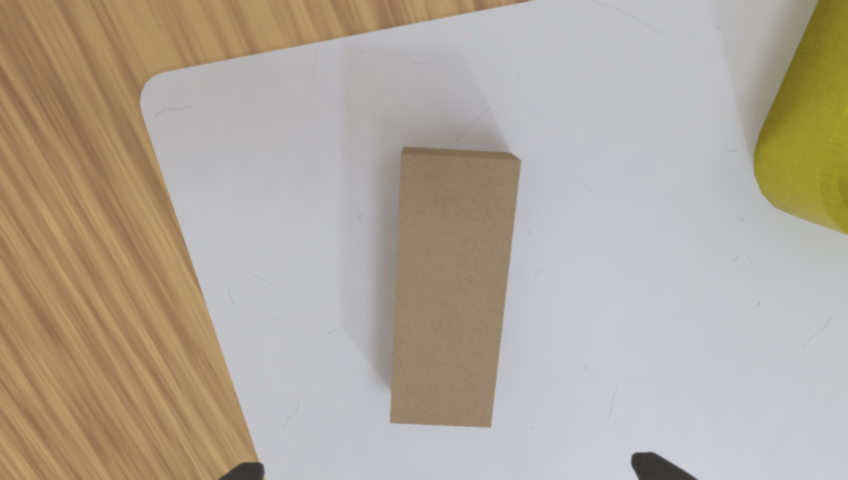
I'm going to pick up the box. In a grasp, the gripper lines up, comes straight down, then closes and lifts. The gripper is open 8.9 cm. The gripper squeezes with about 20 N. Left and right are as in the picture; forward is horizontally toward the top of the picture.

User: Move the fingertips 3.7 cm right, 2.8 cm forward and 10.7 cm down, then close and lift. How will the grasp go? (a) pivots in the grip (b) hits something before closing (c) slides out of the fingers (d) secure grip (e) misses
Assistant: b

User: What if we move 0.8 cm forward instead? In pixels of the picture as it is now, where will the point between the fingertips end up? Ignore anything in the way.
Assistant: [447, 436]

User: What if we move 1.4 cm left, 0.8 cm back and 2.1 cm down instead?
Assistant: [393, 434]
